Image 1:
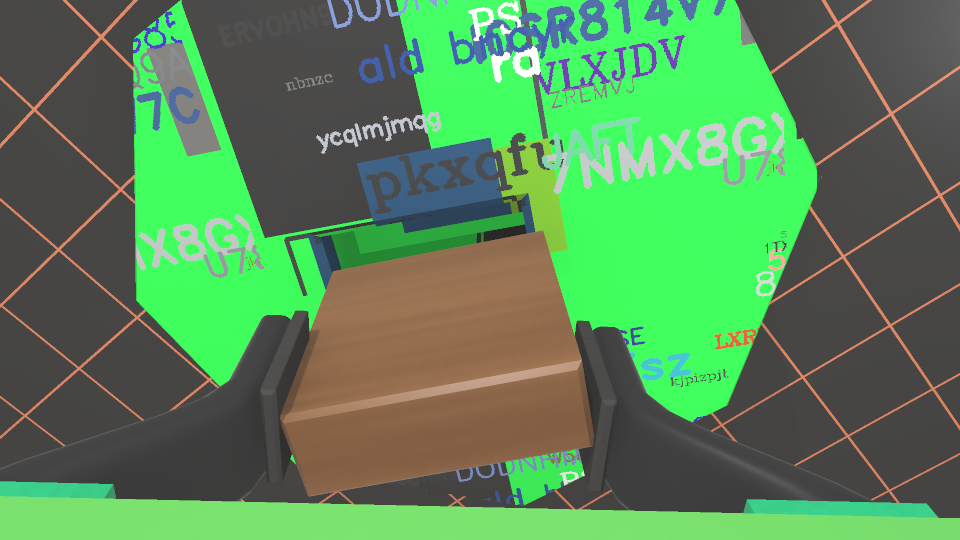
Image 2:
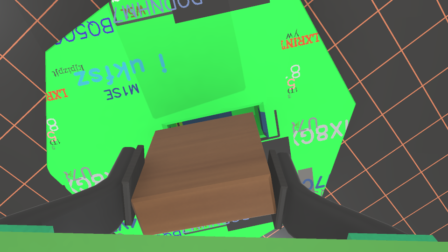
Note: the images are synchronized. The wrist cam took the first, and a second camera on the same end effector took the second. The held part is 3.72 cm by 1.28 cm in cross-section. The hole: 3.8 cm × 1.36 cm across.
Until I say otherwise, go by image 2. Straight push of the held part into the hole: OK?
Not yet. Swing the held part's tail end 3° right, pivoting on its leading end. Shift the held part 4 mm right and 2 mm away from the camera. Then push it straight in.

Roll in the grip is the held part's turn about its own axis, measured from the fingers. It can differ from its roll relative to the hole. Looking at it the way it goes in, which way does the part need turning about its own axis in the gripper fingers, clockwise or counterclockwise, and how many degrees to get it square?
14° clockwise

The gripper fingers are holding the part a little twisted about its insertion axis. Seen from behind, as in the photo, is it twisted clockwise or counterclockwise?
Counterclockwise
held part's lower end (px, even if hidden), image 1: [445, 281]
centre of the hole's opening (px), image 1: [426, 255]
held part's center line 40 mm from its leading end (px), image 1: [440, 416]
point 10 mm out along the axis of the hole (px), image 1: [421, 278]
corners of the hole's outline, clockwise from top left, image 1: [318, 240], [520, 203], [533, 270], [338, 304]
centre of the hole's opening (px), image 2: [216, 131]
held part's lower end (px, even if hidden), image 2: [207, 135]
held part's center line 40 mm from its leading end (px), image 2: [204, 199]
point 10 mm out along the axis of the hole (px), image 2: [218, 142]
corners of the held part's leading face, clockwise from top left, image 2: [158, 131], [250, 113], [255, 139], [166, 156]
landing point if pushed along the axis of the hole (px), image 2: [206, 127]
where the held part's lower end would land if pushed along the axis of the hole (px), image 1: [447, 264]

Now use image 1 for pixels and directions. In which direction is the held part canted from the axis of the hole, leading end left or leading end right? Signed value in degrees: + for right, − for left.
-3

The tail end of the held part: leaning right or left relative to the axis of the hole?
right

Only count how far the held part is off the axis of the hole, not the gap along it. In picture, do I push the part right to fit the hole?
No
